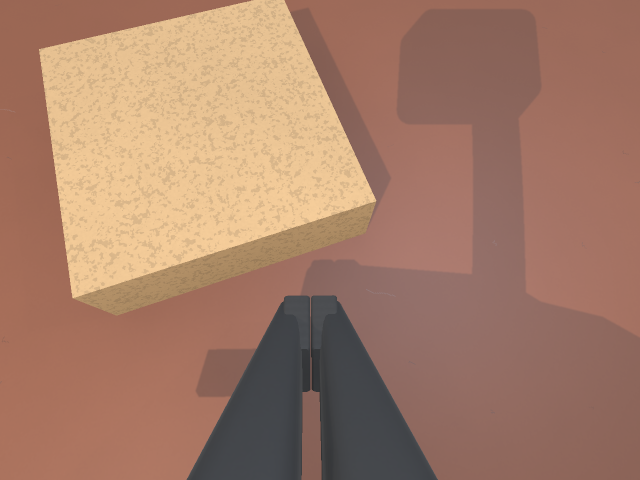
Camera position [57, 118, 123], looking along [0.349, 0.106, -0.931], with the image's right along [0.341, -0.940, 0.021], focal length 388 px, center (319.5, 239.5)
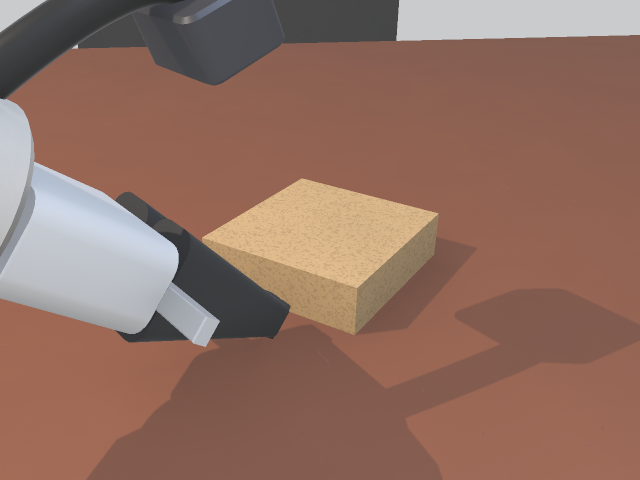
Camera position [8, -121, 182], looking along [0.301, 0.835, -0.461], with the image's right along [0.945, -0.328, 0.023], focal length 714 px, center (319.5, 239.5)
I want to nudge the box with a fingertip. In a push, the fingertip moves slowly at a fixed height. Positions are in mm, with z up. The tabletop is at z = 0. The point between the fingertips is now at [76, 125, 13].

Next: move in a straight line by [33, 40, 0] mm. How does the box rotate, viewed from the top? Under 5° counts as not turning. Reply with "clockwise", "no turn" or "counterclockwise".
no turn

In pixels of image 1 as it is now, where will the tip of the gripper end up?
[230, 179]

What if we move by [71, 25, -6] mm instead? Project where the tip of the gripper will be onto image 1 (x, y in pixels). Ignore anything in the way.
[314, 113]

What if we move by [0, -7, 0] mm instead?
[333, 325]
